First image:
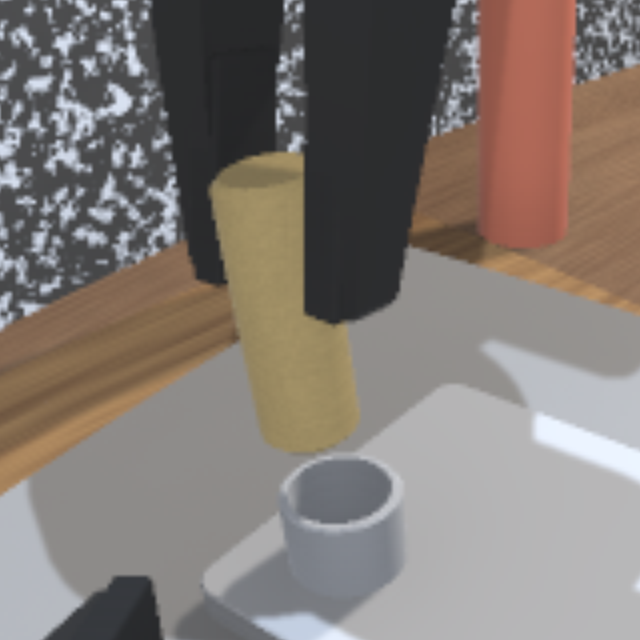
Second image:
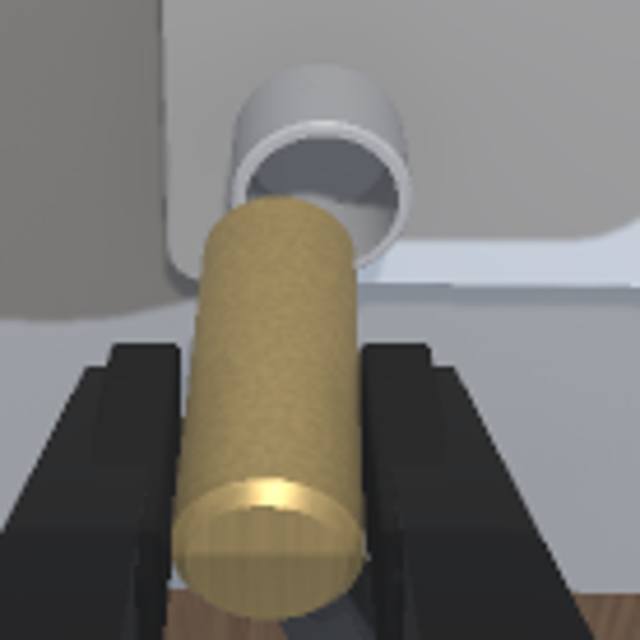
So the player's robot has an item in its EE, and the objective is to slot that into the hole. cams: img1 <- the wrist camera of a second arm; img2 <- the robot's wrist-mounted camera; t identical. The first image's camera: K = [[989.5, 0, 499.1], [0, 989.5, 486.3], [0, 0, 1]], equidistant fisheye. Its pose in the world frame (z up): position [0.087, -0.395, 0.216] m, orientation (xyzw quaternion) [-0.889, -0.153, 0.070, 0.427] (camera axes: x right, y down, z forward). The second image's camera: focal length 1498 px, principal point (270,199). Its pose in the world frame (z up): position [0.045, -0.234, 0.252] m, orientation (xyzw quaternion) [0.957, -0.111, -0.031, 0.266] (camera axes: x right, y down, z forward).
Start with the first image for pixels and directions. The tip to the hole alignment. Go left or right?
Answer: Right
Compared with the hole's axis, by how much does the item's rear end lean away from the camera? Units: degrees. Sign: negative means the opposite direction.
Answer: 0
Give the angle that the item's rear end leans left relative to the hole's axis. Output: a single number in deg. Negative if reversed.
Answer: 3
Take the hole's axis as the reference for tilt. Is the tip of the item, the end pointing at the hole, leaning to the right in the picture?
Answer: Yes
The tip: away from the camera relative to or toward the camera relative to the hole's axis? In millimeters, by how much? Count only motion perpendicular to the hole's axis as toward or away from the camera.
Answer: 2.9 mm away
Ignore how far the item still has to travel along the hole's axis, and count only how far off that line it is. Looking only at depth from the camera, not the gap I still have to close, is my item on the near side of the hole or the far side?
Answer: It's on the far side.
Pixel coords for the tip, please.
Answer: (311,428)
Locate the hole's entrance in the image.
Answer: (339,489)
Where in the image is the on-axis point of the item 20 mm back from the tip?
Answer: (286,295)
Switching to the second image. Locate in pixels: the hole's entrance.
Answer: (321,203)
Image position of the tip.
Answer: (279,252)
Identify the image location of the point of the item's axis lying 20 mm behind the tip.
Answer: (273,404)
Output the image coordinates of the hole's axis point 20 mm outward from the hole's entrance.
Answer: (329,331)
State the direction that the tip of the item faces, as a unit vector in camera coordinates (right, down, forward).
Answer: [0.03, -0.55, 0.84]
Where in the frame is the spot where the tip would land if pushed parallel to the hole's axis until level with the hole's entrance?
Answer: (278,202)
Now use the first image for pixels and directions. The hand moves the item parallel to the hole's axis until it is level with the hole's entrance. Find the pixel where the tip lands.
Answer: (317,479)
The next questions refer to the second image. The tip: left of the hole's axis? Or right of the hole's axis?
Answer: Left
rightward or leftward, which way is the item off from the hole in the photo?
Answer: leftward
